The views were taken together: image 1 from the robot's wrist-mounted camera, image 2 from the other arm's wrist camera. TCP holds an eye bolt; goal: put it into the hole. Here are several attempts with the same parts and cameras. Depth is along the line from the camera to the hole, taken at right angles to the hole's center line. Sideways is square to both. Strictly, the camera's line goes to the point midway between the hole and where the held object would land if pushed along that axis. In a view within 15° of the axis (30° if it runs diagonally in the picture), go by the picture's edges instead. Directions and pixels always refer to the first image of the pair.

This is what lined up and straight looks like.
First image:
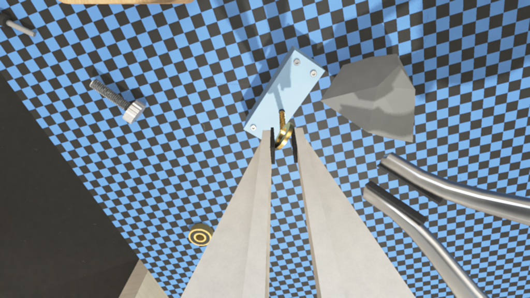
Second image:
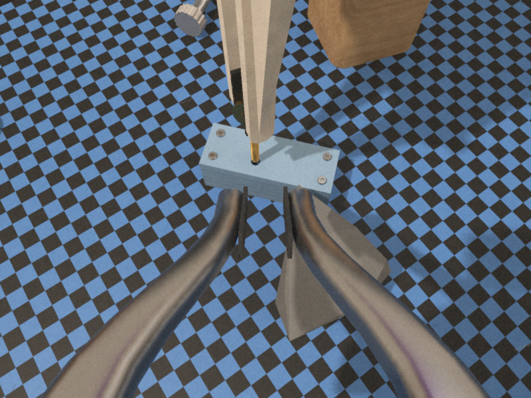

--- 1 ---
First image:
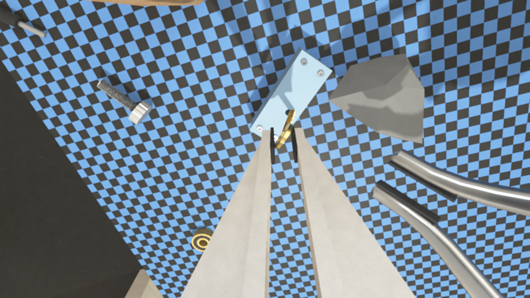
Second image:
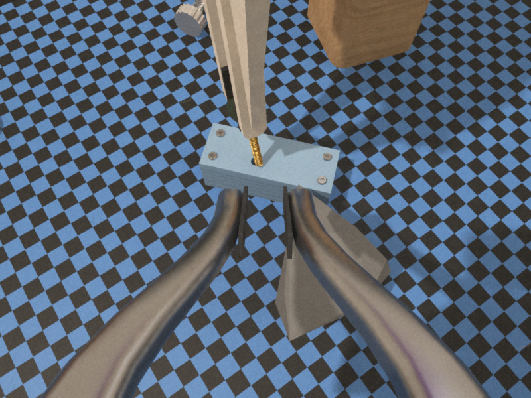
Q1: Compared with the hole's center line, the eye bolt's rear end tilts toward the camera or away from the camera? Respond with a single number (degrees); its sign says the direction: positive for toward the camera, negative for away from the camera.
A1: -3
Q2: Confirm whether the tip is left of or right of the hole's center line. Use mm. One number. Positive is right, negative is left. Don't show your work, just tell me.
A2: +2.9

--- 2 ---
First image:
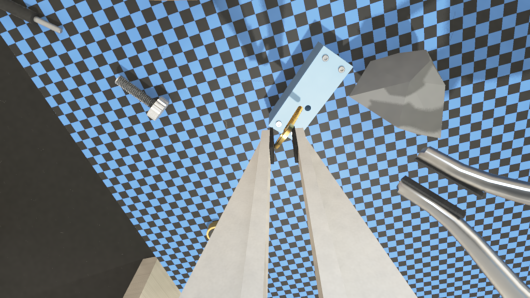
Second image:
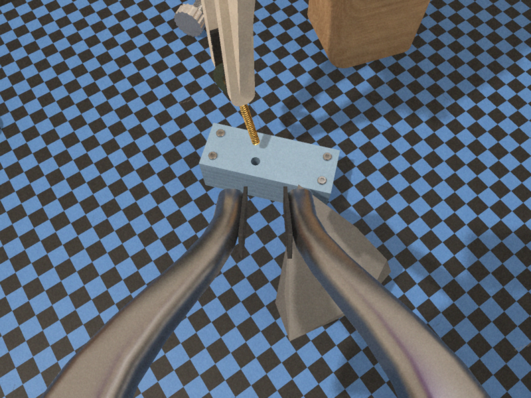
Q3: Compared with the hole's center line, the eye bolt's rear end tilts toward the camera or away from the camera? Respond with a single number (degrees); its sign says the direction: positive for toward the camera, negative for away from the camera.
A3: -1
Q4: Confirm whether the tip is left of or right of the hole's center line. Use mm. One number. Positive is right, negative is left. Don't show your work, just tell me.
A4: -4.9

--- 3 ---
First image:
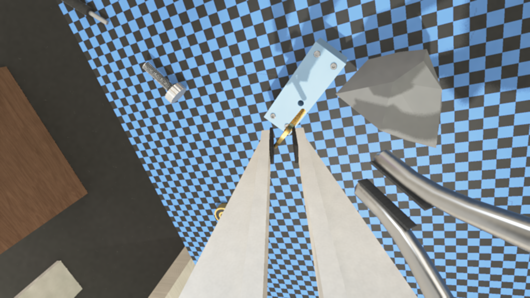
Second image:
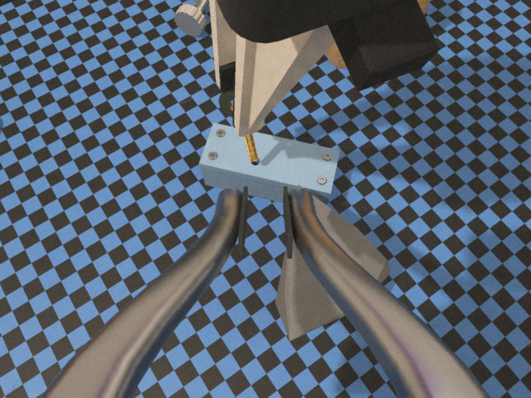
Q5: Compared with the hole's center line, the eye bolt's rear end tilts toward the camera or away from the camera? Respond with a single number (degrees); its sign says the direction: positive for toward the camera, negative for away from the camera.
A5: -7
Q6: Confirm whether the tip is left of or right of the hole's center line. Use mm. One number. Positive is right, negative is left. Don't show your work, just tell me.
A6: +4.2

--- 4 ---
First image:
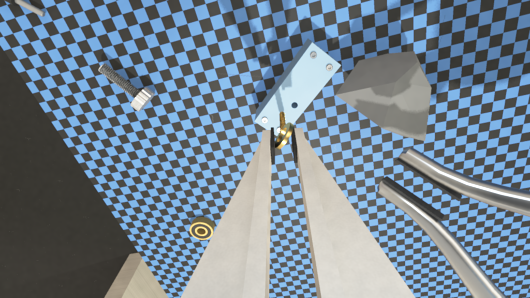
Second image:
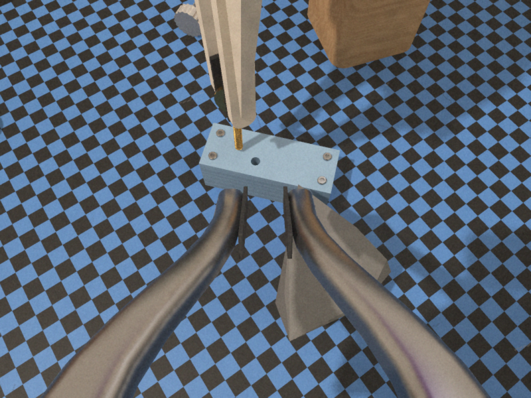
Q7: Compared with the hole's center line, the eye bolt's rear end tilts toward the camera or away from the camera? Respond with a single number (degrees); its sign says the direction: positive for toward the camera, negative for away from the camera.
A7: +1
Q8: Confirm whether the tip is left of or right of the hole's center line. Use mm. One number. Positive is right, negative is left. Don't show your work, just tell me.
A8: -9.5
